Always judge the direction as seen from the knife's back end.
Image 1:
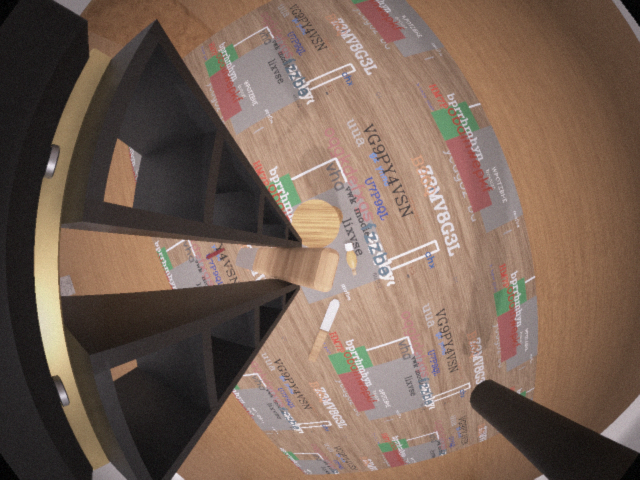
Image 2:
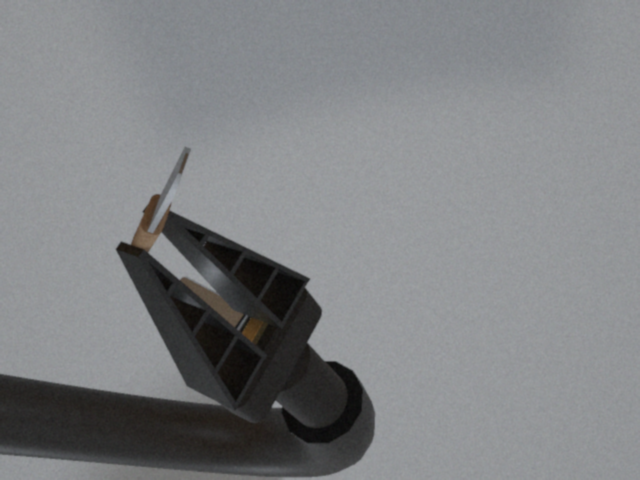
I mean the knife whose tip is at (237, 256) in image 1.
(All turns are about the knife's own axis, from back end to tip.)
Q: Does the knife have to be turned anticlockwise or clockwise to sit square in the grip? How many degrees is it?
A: 15° anticlockwise
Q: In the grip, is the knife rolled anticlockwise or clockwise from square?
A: clockwise
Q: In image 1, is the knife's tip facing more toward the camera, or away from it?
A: away
